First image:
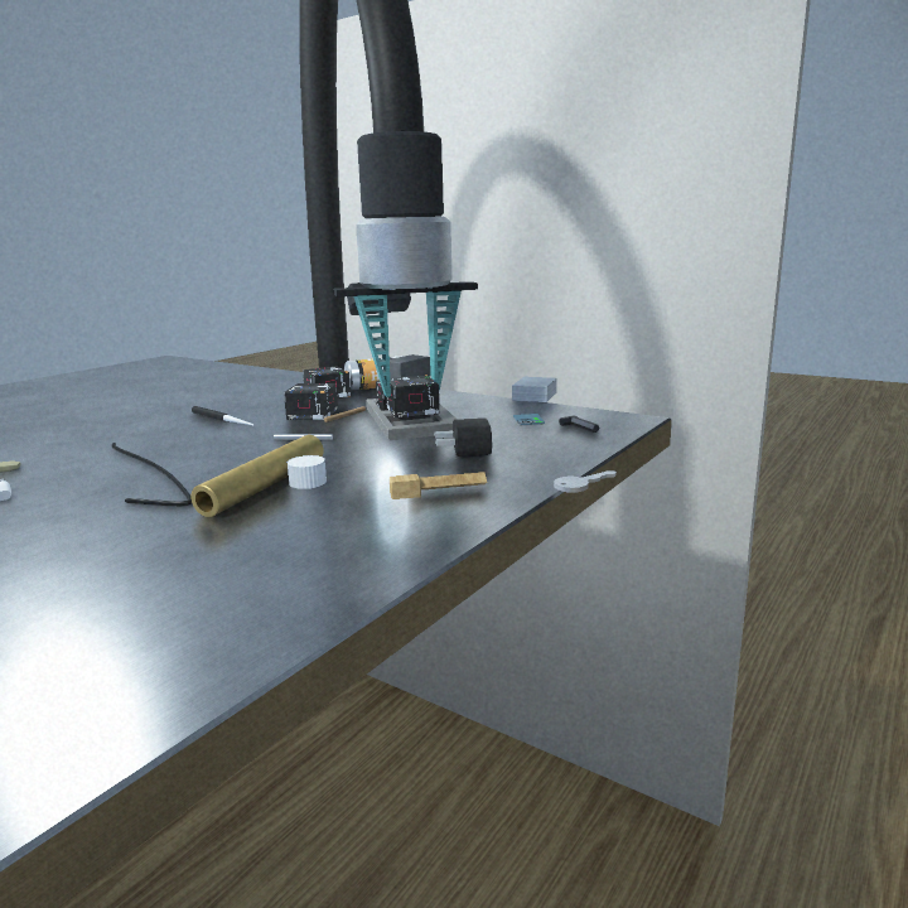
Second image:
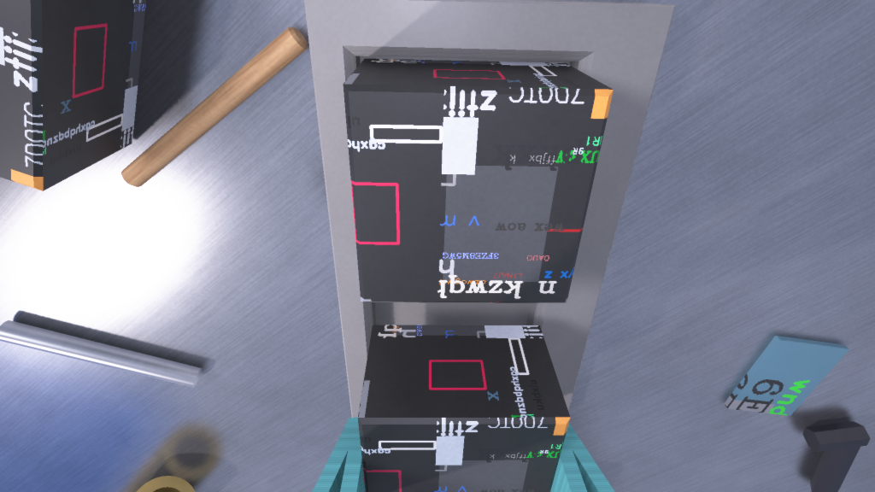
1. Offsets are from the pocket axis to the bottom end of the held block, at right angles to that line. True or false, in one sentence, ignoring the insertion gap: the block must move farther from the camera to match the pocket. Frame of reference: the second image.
True, it must move farther from the camera.
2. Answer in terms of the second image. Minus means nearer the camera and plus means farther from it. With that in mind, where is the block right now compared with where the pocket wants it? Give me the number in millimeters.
-0.9 mm
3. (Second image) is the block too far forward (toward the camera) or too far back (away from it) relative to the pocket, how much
too far forward, 0.9 mm
